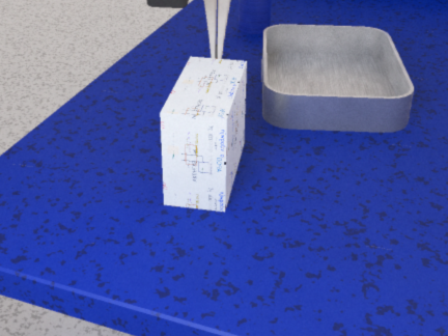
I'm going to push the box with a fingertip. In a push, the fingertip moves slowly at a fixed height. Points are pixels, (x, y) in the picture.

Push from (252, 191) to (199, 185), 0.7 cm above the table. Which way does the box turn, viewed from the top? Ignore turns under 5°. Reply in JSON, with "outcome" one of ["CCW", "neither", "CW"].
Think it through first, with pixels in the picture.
In the picture, it goes mostly left.
The center of mass is at (206, 130). Projected to the push's height, it's at (206, 165).
The push's line passes below the center of mass.
Pushing left, below the center of mass, turns it clockwise.
Answer: {"outcome": "CW"}
